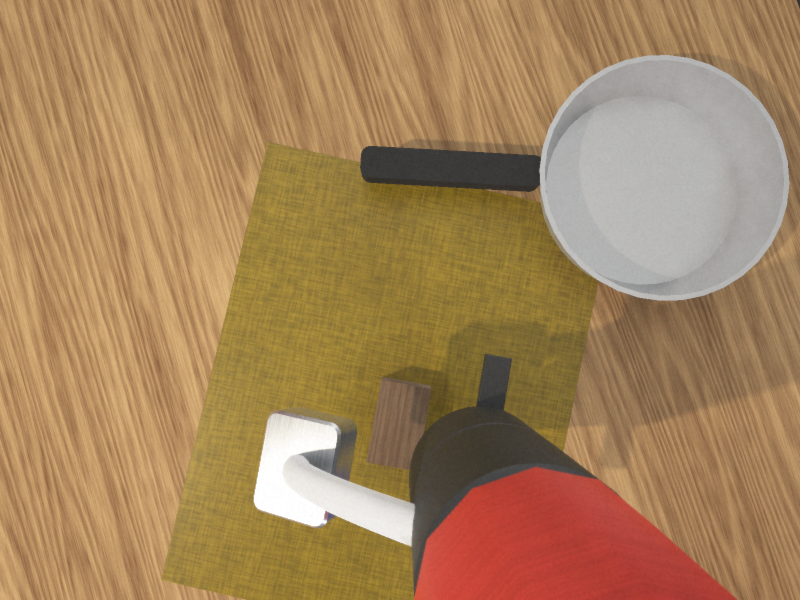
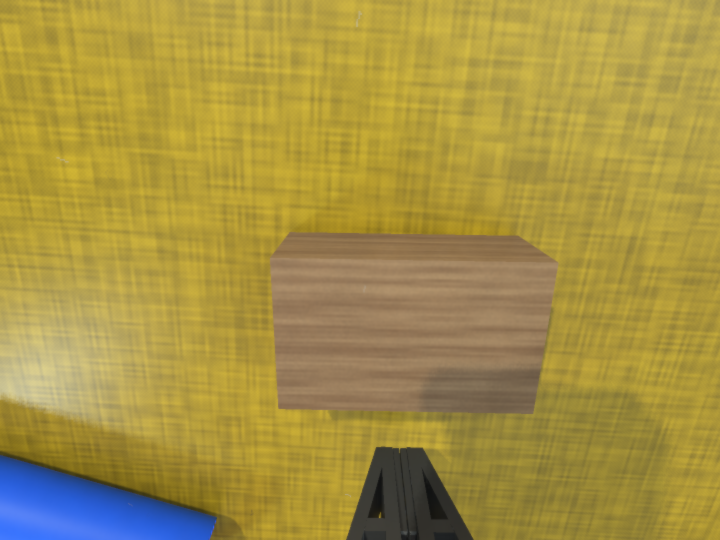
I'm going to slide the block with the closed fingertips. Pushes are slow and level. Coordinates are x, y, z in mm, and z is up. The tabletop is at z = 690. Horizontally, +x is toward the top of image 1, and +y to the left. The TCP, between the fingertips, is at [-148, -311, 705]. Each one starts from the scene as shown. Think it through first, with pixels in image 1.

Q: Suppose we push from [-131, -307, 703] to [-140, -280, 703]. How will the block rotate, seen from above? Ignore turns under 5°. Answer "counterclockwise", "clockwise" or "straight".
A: Center of mass: [399, 422]
Path: [449, 408] to [412, 422]
Looking along the push, its line passes 3 mm left of the center of mass.
That leaves almost no lever to turn it.
Answer: straight

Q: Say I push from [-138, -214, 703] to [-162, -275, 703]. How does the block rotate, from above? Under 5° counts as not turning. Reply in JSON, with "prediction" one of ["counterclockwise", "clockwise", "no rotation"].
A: Center of mass: [399, 422]
Path: [319, 418] to [404, 453]
Looking along the push, its line passes 18 mm right of the center of mass.
Pushing on the right turns it counterclockwise.
Answer: {"prediction": "counterclockwise"}
